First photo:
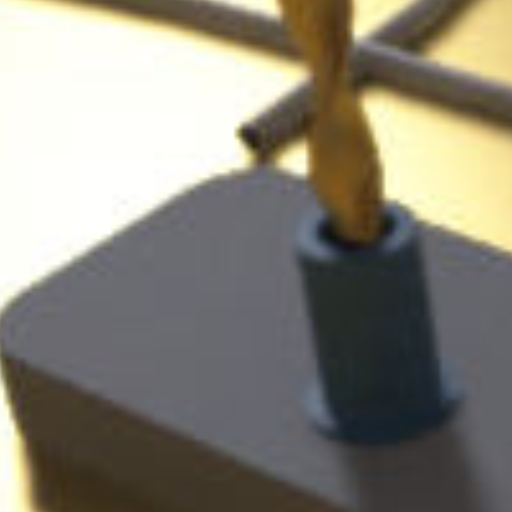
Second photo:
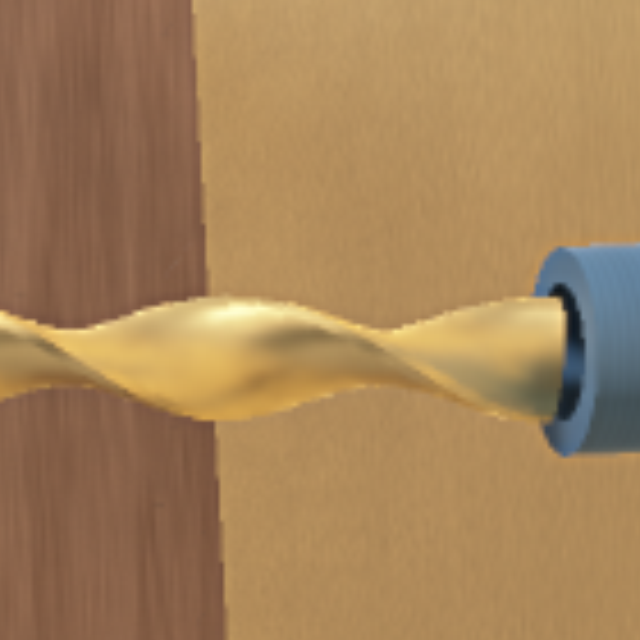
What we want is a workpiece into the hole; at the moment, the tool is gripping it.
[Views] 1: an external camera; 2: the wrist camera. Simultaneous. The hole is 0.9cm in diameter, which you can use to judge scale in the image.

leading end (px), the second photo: (554, 359)
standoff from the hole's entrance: 0.4 mm
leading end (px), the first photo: (355, 228)
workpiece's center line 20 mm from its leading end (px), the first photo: (325, 61)
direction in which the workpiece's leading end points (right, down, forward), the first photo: [0.07, 0.81, 0.58]
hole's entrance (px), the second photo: (561, 352)
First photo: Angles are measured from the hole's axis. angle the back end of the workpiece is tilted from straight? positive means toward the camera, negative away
-3°
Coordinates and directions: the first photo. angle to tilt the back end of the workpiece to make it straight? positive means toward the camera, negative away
+3°
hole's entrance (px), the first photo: (355, 228)
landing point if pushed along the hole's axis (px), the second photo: (559, 359)
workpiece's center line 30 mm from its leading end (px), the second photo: (98, 358)
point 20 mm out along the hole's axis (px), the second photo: (255, 366)
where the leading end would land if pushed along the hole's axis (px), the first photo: (355, 230)
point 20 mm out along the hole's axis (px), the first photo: (328, 66)
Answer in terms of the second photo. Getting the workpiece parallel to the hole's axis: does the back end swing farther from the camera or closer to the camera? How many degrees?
farther, 1°
